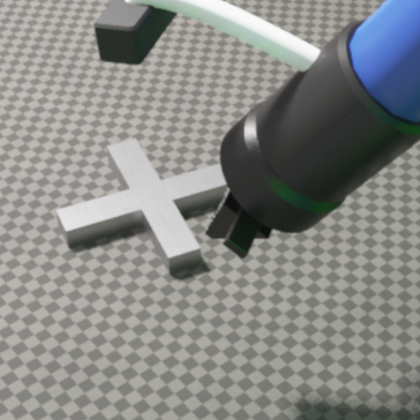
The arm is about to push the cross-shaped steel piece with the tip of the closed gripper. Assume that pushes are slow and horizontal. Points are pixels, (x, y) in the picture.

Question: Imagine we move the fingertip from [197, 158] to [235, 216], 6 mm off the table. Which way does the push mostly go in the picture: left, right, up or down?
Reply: down

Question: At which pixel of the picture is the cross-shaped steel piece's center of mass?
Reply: [151, 203]

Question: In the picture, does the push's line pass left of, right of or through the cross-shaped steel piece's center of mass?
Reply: Right of it

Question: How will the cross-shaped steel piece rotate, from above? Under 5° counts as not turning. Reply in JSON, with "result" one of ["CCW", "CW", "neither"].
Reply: {"result": "CW"}
